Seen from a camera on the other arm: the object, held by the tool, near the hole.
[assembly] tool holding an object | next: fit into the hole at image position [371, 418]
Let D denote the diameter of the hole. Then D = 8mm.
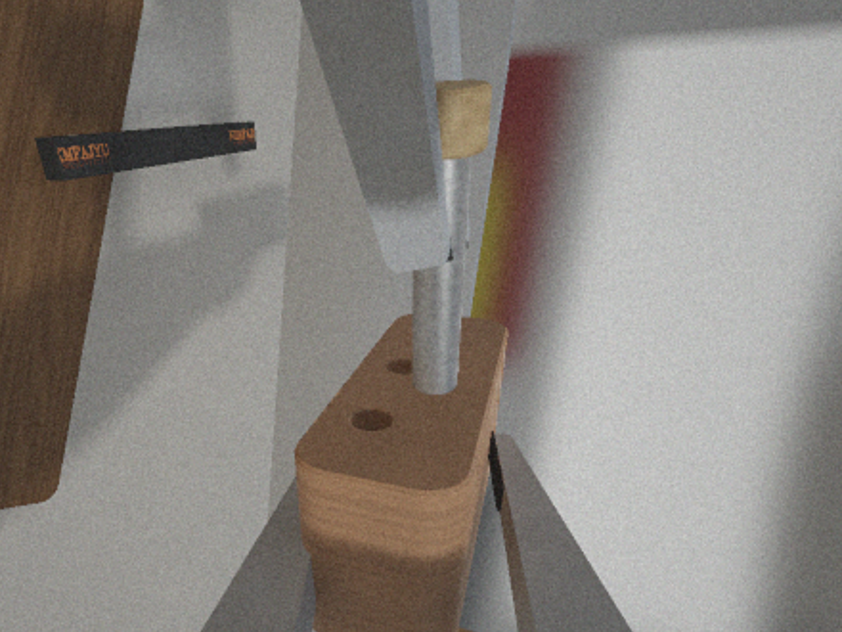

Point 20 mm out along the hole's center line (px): [371, 319]
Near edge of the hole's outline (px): [370, 429]
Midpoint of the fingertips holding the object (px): [434, 259]
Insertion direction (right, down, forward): [0.03, 0.88, 0.47]
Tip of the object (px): [434, 381]

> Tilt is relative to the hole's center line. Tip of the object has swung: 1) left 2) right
2

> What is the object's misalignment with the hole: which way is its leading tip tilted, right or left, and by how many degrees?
Right, 2 degrees
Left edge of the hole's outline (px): [350, 418]

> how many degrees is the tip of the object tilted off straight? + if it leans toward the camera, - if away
-8°

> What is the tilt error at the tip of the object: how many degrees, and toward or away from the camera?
8° away from the camera

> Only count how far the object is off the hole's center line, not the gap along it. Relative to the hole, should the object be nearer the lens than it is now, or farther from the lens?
Farther

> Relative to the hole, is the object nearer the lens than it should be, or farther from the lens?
Nearer
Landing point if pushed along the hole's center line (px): [431, 429]
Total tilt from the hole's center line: 8°
